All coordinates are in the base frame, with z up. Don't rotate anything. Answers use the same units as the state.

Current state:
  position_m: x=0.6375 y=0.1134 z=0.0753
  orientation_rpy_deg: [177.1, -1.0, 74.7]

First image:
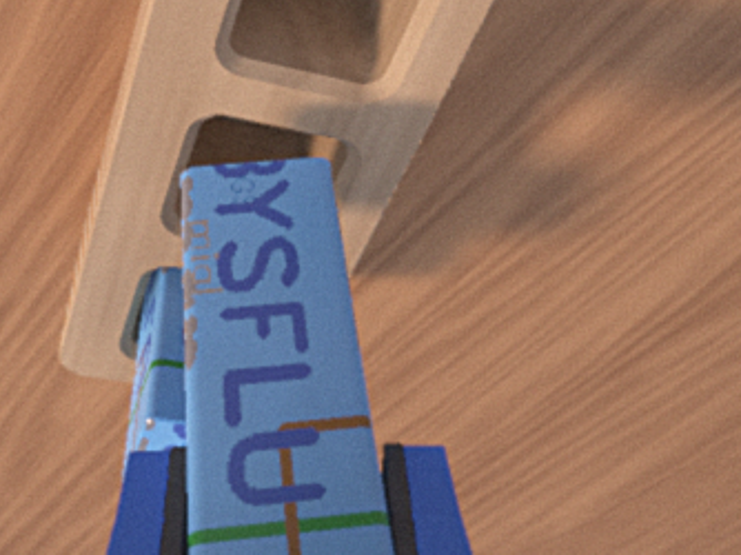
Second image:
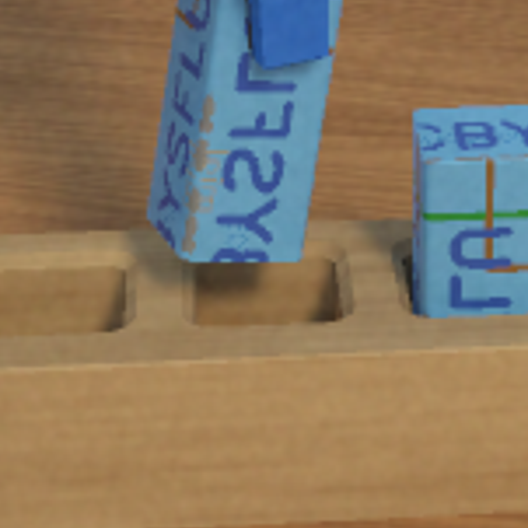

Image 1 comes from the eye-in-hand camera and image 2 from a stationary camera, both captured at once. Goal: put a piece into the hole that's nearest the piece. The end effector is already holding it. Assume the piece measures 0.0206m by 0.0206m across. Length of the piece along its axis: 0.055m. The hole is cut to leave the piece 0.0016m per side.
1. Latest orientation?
[177.1, -1.0, 74.7]
